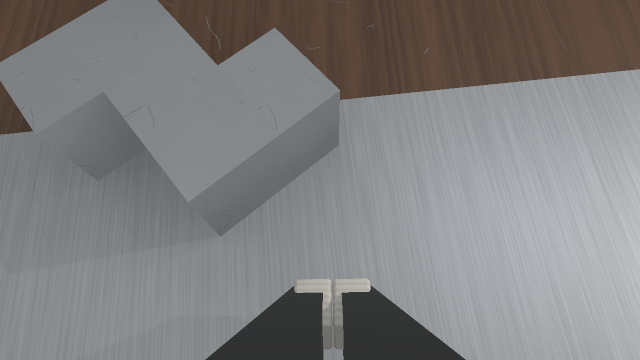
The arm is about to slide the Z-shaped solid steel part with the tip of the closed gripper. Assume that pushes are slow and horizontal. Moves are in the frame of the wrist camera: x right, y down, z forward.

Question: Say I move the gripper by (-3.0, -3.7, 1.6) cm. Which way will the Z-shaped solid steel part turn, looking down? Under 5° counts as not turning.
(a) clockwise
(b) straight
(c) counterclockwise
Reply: b

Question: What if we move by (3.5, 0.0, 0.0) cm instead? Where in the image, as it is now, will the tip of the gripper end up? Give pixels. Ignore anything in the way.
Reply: (465, 290)

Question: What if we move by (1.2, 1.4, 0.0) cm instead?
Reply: (376, 342)
